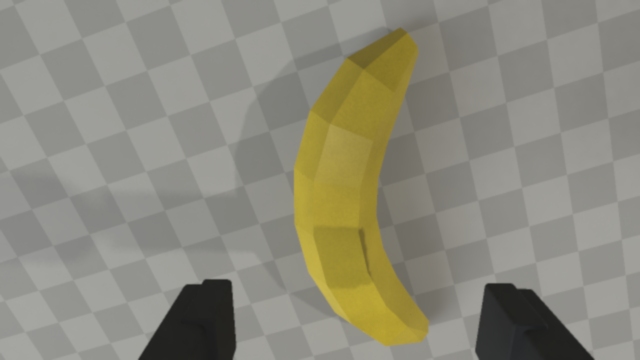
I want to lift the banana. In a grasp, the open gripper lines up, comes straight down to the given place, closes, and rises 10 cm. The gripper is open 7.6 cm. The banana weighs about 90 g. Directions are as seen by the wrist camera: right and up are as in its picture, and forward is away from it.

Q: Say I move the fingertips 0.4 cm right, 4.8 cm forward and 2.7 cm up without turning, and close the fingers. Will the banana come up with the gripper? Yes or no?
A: Yes
